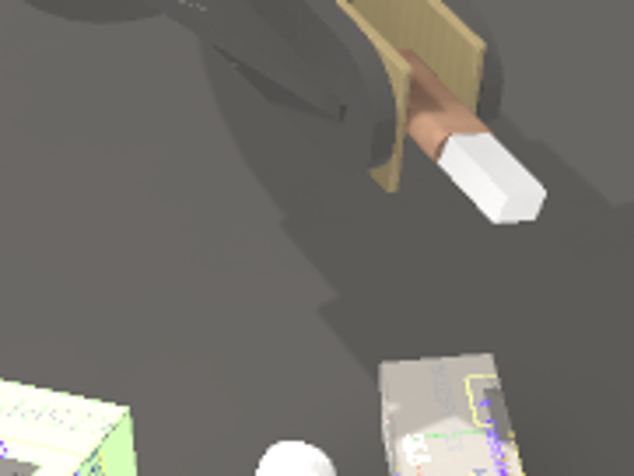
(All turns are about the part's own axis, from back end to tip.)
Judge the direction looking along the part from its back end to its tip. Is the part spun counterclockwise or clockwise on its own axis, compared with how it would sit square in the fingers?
Counterclockwise
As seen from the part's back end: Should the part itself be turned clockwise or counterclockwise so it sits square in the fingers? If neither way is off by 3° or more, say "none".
Clockwise
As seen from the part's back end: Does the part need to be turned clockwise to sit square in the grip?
Yes
